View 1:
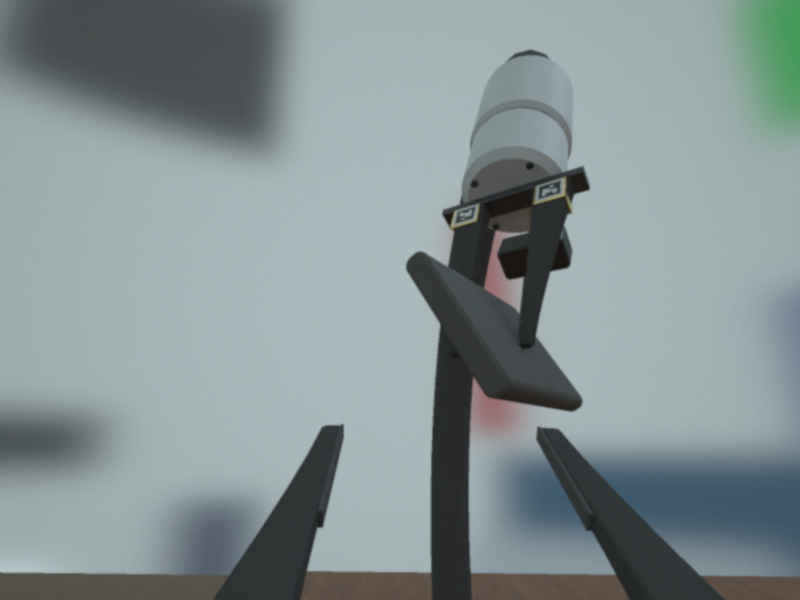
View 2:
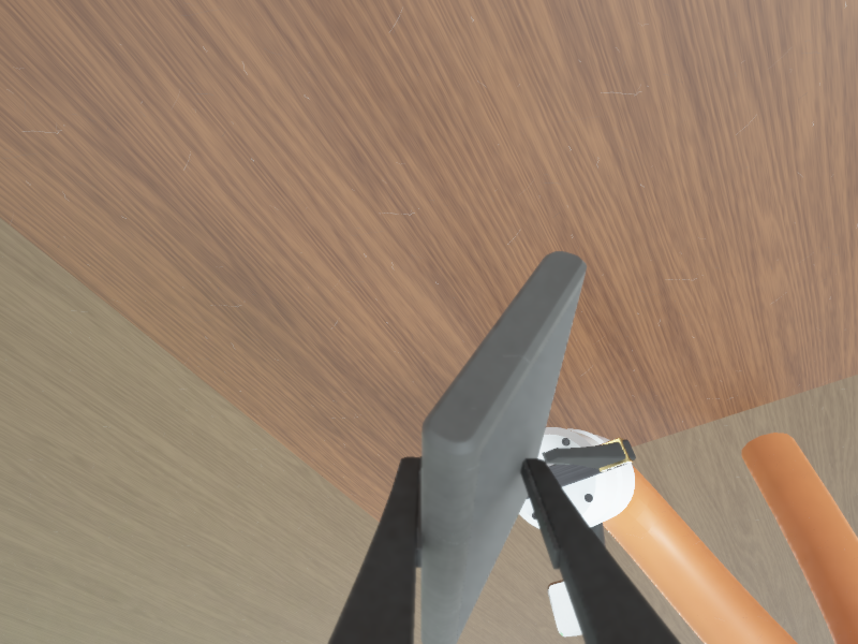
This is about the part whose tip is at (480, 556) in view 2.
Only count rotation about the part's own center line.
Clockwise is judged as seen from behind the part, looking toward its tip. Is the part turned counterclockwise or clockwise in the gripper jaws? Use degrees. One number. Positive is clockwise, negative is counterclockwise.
30
